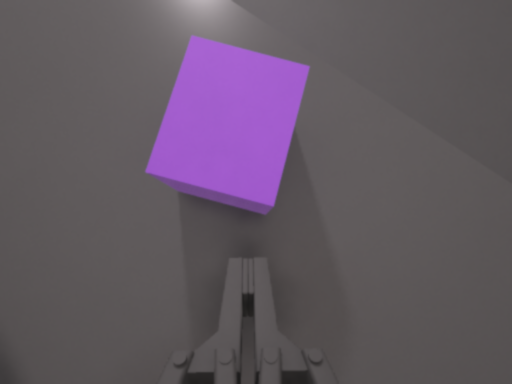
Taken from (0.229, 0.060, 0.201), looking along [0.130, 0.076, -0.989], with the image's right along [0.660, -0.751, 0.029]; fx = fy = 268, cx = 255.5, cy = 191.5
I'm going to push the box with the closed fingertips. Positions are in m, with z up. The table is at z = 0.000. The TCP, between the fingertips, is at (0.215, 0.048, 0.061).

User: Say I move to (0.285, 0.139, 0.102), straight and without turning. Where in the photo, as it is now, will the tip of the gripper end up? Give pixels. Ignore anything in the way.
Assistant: (196, 5)

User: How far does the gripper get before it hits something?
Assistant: All the way
